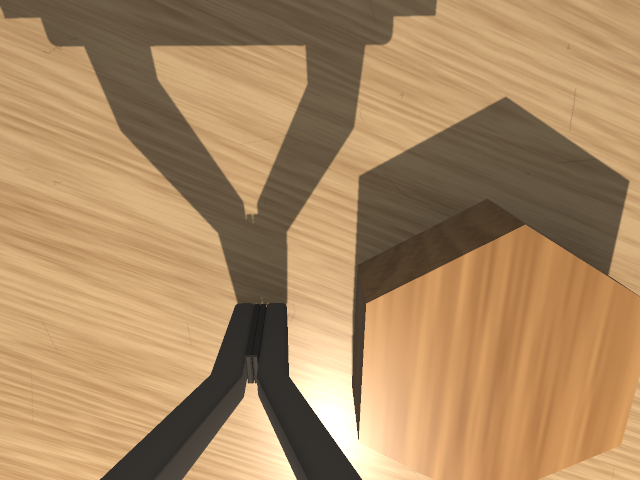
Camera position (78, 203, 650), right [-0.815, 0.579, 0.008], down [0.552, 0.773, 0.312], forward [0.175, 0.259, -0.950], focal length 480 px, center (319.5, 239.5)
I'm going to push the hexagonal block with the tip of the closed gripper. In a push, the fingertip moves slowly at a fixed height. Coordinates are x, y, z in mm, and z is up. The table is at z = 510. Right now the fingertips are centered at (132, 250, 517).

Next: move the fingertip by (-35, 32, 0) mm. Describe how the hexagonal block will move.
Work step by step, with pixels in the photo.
The push goes from (261, 316) to (411, 331).
In the photo, it goes mostly right.
The center of mass is at (484, 351). Projected to the push's height, it's at (476, 339).
The push's line passes through the center of mass.
Pushing right, through the center of mass, slides it with almost no turn.
Answer: It slides along with almost no turn.

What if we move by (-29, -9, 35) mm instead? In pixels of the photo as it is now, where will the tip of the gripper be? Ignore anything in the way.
(320, 290)
